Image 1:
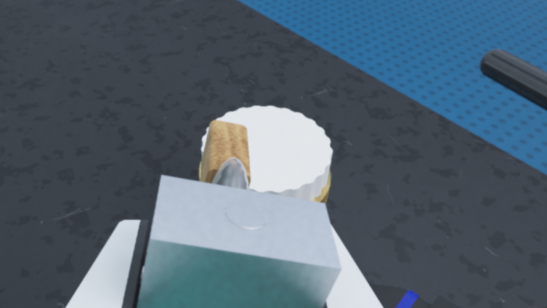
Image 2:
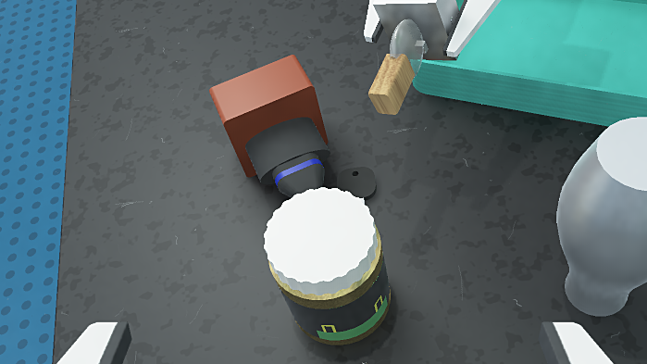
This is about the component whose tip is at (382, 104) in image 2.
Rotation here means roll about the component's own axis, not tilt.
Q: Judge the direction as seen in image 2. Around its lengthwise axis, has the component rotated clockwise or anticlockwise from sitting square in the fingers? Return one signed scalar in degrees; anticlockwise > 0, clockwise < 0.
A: 12

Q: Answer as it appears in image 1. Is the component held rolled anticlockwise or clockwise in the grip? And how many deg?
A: 12° clockwise

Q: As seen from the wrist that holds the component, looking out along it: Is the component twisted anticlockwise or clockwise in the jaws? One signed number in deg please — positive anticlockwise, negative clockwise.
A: -12
